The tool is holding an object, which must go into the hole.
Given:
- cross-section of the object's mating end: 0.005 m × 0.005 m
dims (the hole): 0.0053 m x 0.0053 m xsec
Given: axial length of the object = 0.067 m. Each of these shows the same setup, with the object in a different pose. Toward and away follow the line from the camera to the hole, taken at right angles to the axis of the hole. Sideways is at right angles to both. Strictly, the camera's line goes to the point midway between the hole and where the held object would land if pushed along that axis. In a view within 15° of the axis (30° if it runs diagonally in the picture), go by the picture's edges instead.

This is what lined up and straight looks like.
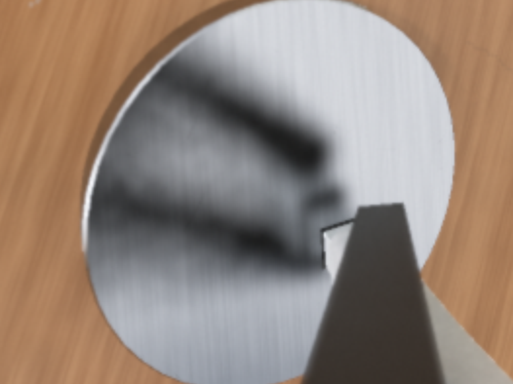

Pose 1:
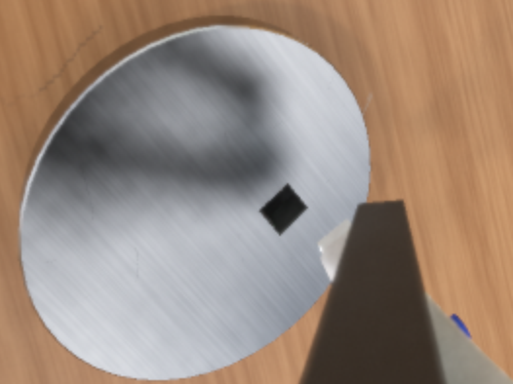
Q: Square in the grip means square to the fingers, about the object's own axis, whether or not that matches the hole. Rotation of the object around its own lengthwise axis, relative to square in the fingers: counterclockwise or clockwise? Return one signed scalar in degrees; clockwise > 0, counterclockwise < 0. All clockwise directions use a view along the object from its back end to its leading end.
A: -22

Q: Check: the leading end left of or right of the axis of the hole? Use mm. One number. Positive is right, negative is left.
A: 3.2

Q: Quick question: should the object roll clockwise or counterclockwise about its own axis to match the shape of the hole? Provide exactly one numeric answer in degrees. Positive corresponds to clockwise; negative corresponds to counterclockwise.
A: -10

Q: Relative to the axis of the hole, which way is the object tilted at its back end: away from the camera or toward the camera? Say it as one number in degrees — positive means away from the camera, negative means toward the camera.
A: 1

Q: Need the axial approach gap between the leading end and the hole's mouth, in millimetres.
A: 15.6 mm

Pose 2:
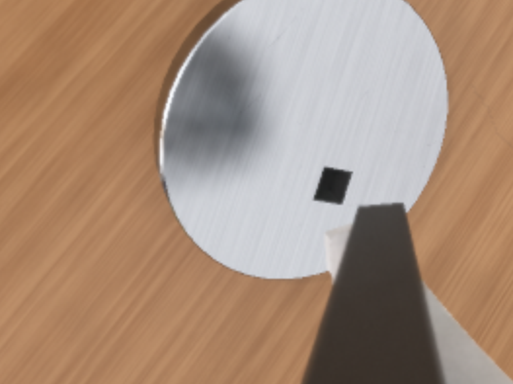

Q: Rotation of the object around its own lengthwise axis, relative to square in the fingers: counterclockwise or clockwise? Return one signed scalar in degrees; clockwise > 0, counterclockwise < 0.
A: 0

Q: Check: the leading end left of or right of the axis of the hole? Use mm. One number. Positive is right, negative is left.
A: -4.3

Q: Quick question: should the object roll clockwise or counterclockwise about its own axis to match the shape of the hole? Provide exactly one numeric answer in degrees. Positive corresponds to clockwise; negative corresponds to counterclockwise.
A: 25

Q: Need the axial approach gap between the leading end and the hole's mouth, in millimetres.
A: 23.3 mm

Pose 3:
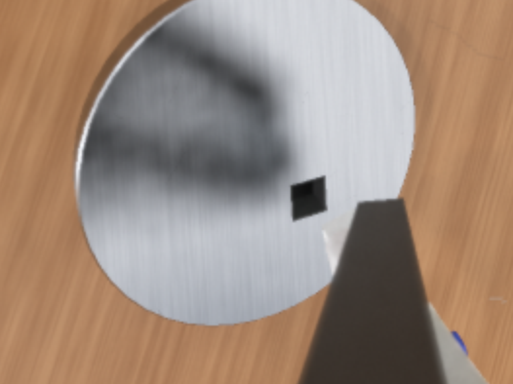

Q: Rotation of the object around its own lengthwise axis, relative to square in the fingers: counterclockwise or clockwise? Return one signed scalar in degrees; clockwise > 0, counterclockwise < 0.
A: -12

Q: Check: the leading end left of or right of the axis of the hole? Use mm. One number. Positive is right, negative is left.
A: 0.7

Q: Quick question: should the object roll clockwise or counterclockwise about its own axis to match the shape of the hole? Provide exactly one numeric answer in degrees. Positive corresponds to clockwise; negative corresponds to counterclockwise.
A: 12

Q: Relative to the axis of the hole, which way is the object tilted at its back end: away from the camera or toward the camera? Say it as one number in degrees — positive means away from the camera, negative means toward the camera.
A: 5

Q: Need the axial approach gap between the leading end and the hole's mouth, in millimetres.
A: 13.0 mm

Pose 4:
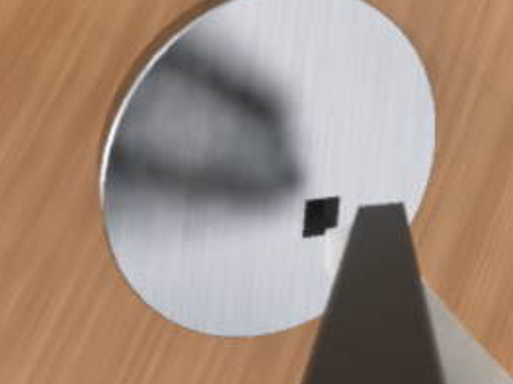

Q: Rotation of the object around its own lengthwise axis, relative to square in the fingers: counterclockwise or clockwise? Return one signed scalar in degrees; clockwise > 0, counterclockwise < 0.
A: 5

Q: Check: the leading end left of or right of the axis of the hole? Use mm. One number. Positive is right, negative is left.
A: -0.1

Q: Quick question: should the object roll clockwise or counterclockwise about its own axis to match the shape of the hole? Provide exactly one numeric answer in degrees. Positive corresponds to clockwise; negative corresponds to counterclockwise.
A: 4

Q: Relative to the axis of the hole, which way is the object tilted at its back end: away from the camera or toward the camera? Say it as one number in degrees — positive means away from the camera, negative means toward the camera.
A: 0

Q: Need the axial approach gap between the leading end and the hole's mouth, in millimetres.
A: 10.9 mm

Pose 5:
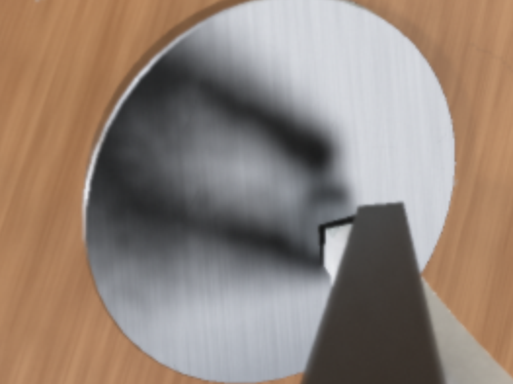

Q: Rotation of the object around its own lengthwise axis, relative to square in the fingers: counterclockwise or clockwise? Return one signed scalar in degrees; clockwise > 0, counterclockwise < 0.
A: 6

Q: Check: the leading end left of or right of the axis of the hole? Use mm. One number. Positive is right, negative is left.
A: 0.0

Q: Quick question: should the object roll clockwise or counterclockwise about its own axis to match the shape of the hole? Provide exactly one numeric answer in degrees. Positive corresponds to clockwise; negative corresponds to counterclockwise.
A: -6

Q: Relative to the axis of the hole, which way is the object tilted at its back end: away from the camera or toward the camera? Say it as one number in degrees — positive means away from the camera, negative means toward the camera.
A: 4

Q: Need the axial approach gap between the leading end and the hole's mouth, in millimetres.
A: 0.9 mm
